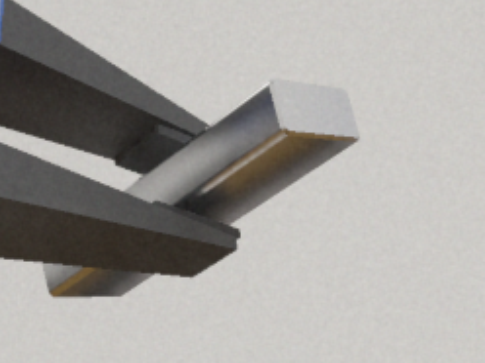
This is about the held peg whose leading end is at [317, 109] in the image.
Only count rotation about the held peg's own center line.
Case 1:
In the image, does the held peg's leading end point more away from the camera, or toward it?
Toward
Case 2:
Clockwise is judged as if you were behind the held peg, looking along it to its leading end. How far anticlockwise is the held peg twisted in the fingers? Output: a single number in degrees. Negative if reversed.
-16
